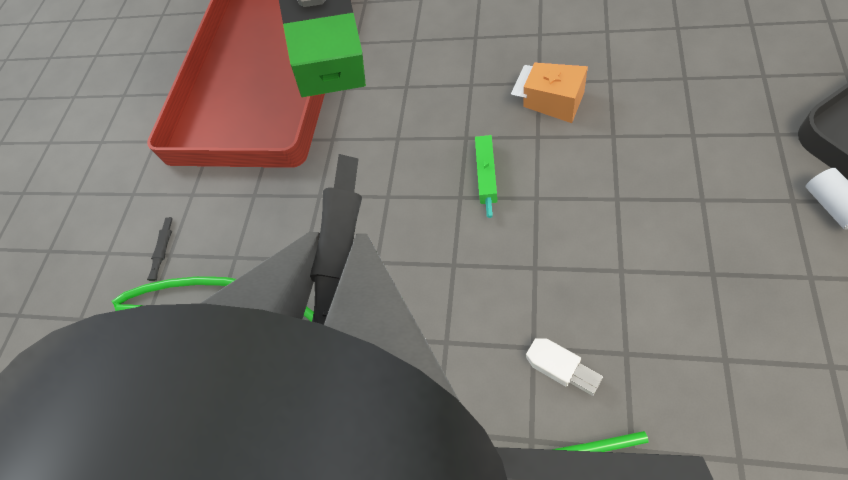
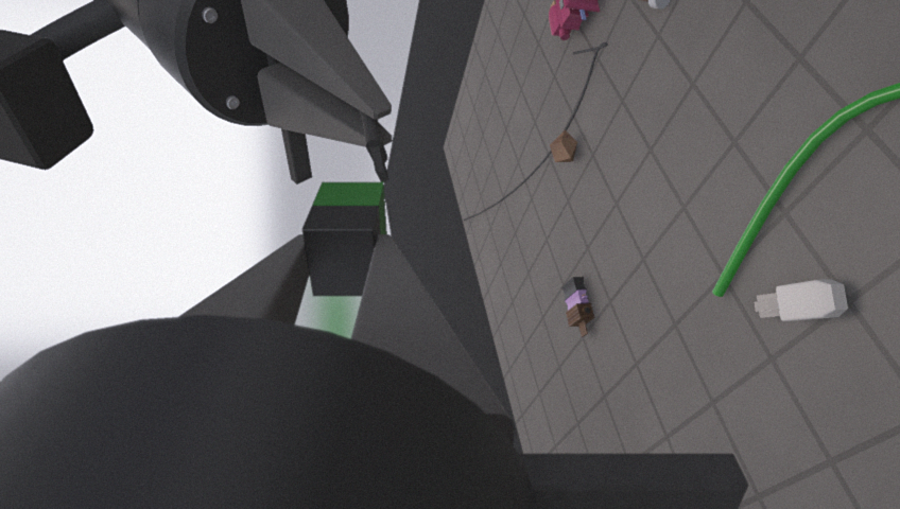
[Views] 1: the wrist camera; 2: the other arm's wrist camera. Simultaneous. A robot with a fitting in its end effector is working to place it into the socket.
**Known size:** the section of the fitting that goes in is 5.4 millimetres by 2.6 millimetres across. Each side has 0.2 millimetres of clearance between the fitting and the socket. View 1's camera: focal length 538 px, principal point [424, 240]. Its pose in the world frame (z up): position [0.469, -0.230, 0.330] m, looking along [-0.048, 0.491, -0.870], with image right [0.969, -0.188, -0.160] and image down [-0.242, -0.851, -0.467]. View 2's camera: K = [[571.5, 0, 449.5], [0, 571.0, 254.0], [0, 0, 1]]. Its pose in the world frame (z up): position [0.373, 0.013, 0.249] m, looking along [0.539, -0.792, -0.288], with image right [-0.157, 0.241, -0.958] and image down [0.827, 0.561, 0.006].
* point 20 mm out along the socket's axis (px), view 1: [344, 143]
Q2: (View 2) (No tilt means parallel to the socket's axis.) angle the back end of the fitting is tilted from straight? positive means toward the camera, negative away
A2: +11°
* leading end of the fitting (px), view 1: [347, 158]
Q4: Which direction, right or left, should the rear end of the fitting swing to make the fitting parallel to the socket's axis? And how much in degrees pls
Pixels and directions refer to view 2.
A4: right, 17 degrees
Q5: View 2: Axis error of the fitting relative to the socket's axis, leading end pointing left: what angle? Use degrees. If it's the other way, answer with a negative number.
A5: -17
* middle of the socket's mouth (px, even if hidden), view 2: [356, 213]
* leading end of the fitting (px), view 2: [382, 176]
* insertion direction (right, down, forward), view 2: [0.00, 0.55, -0.84]
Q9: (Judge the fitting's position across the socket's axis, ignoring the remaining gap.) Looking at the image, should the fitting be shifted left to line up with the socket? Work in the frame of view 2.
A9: Yes
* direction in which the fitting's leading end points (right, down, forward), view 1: [0.04, -0.87, 0.49]
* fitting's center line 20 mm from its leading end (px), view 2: [373, 136]
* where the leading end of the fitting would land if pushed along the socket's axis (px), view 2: [374, 213]
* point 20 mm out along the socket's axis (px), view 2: [365, 180]
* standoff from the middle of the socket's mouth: 22.2 mm
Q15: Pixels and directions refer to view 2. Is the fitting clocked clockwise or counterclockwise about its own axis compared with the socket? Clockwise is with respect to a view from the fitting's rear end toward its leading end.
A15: clockwise
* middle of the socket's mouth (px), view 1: [330, 77]
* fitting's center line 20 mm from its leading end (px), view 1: [338, 223]
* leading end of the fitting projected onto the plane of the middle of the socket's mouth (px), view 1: [332, 86]
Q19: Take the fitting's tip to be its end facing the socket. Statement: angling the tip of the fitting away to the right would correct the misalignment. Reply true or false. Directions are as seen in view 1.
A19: false
